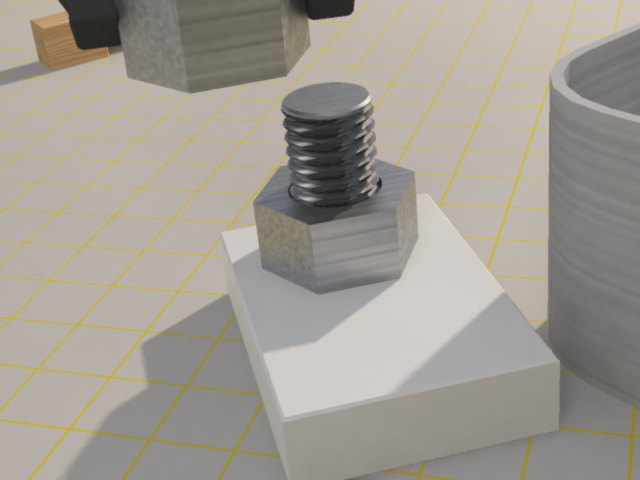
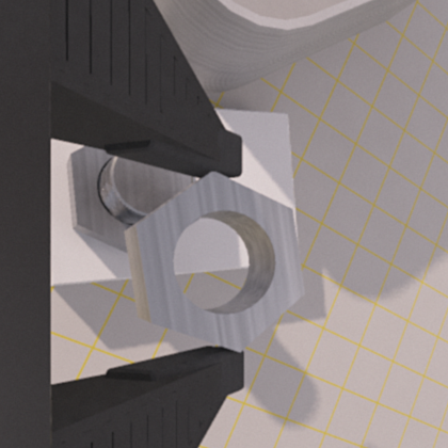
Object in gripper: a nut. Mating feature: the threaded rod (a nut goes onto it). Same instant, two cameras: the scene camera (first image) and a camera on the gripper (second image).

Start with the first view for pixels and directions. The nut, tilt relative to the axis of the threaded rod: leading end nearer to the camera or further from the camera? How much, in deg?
nearer, 1 degree
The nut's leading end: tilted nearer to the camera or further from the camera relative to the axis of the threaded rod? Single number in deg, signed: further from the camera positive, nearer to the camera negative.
-1
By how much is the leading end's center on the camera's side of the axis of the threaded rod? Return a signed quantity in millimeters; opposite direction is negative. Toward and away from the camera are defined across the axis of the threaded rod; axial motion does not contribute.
10.1
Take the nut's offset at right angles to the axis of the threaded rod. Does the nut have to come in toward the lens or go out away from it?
out
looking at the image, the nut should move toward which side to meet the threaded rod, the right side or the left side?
the right side
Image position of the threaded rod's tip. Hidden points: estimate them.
(326, 97)
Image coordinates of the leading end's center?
(221, 62)
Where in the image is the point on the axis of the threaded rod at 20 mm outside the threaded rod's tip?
(317, 4)
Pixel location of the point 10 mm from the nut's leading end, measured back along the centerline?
(214, 12)
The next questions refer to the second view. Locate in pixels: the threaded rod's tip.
(153, 177)
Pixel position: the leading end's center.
(204, 263)
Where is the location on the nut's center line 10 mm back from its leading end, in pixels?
(217, 262)
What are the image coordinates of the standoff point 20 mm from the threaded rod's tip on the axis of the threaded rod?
(172, 163)
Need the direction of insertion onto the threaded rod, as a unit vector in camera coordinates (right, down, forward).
[-0.51, 0.01, 0.86]
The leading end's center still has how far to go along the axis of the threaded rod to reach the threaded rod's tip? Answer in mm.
13.4 mm
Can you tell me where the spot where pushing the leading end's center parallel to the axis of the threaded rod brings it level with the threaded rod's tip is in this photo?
(189, 264)
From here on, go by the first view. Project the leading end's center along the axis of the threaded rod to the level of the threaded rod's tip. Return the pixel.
(230, 125)
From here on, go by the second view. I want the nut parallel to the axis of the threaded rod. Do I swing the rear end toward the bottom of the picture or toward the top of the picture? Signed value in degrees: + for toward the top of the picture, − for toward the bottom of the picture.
0
